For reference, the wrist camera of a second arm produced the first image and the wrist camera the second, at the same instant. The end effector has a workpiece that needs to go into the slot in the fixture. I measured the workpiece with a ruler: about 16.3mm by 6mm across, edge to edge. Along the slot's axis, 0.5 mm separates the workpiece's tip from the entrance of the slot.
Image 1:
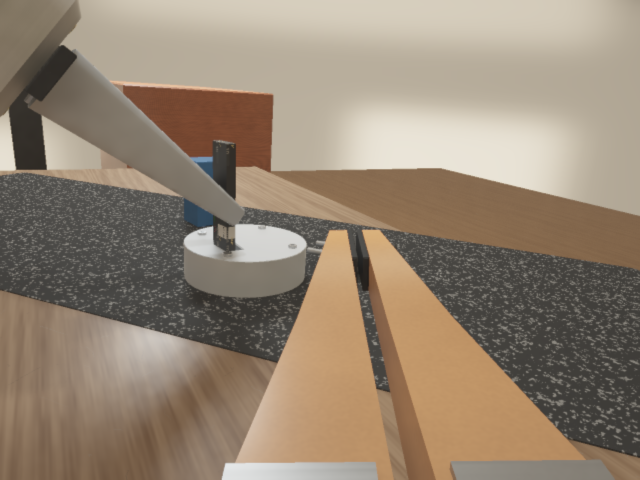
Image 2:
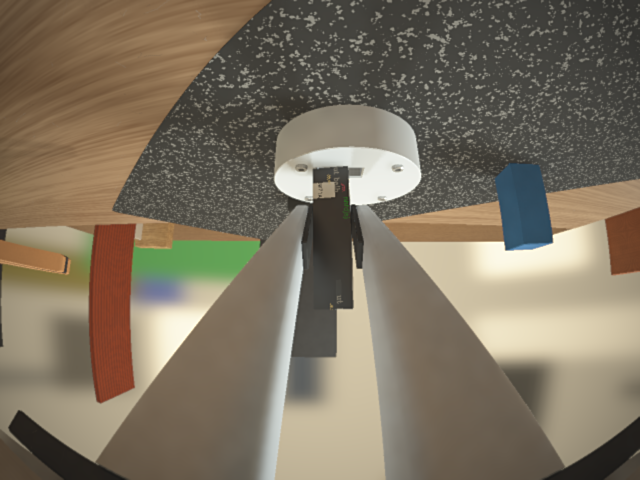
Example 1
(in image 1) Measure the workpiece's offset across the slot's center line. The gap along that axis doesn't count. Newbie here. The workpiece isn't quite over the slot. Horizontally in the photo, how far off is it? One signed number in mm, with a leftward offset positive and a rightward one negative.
+2.5 mm
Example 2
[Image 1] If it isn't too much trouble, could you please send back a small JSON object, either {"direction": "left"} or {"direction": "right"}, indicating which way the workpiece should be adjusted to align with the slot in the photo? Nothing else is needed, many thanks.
{"direction": "right"}
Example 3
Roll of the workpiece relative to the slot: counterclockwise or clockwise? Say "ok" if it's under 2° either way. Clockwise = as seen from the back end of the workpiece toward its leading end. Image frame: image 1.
counterclockwise
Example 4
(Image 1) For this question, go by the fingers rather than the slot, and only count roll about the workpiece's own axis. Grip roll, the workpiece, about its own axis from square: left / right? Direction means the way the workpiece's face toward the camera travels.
right
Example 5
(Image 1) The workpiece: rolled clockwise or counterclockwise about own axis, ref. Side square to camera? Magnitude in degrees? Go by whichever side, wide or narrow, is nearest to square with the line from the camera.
counterclockwise, 29°
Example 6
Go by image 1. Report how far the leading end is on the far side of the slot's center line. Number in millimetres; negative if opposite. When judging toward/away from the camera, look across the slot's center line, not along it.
-5.6
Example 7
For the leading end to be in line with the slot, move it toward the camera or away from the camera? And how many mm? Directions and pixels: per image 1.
away, 5.6 mm
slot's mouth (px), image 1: [228, 245]
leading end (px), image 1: [224, 247]
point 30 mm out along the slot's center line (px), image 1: [228, 197]
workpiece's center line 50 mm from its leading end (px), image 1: [224, 164]
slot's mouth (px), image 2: [339, 172]
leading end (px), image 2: [331, 169]
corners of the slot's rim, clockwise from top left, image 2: [317, 168], [362, 168], [360, 177], [318, 177]
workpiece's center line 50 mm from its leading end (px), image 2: [333, 278]
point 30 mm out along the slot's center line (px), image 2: [340, 233]
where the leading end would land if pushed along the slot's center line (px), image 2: [331, 168]
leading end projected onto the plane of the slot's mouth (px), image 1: [224, 248]
